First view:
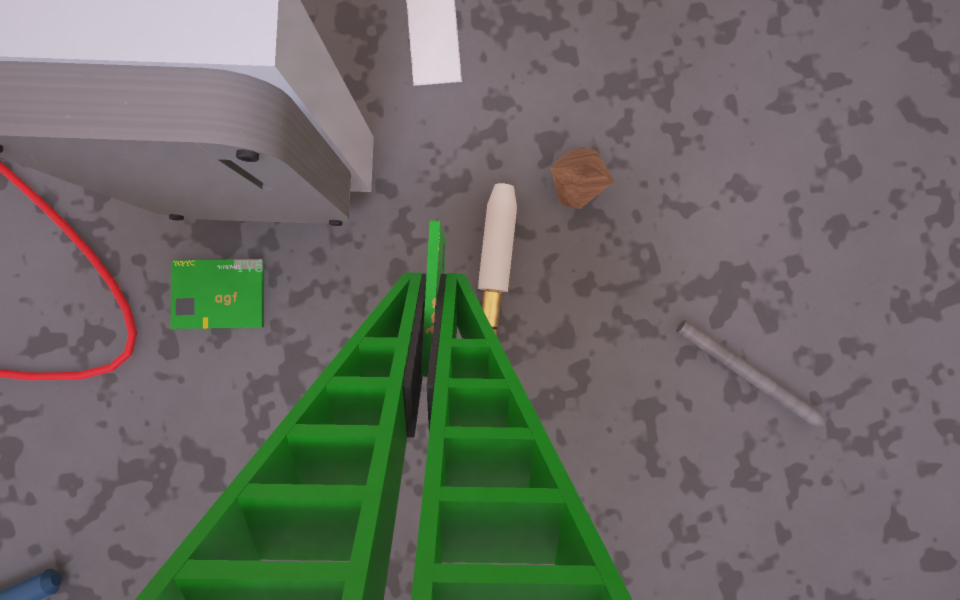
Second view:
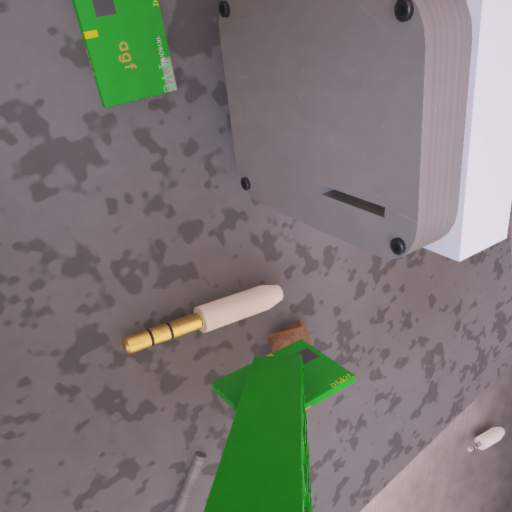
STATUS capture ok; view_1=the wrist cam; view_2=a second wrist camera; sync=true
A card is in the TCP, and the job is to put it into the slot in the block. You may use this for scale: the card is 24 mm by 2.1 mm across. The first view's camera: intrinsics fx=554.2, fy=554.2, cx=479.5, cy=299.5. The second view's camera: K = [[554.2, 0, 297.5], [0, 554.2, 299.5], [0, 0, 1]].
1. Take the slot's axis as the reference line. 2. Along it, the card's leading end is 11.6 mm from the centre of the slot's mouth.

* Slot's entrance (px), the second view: (350, 200)
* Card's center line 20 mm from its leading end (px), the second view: (271, 388)
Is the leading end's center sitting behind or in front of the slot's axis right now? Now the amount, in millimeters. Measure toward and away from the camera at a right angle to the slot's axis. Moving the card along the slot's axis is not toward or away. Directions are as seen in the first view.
12.4 mm in front
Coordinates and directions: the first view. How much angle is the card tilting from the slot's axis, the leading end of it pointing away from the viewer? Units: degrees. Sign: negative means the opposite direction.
0
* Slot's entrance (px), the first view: (247, 176)
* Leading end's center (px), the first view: (438, 231)
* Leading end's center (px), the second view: (327, 358)
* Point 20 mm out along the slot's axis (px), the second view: (289, 222)
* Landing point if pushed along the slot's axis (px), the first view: (440, 181)
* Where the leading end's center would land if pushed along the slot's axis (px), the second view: (357, 342)
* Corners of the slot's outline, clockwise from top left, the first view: (216, 159), (229, 159), (273, 189), (262, 189)
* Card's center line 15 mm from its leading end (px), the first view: (435, 297)
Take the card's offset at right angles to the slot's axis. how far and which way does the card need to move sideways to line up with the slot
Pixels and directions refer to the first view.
43.0 mm left
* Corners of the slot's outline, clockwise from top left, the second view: (320, 184), (384, 207), (384, 217), (320, 194)
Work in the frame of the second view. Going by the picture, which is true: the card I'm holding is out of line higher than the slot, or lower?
lower
